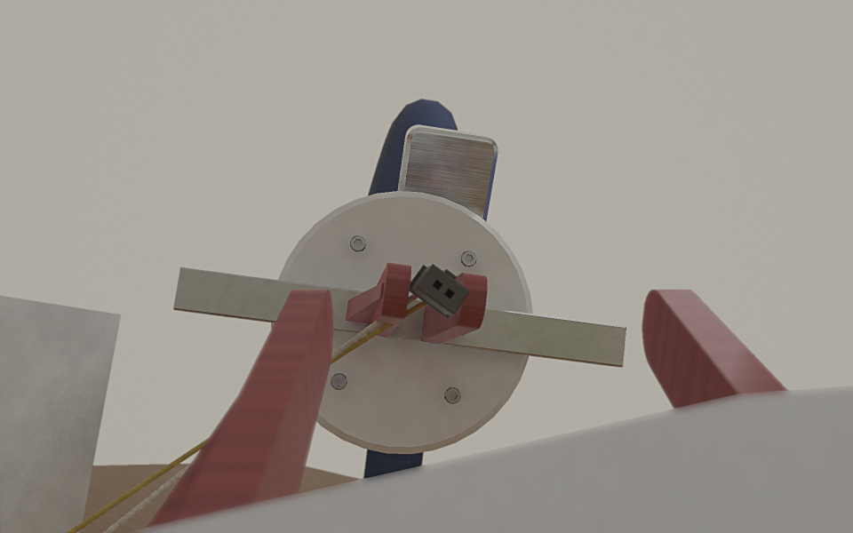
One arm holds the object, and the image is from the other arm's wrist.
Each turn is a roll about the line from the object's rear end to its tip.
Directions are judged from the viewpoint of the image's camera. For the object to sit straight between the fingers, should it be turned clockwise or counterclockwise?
Counterclockwise
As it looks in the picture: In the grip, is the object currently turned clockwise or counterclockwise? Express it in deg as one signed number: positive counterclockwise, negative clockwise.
-28
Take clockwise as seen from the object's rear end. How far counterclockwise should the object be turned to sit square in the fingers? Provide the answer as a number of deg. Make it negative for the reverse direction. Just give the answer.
-28
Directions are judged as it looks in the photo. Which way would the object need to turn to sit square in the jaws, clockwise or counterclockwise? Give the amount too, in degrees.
Counterclockwise, 28 degrees
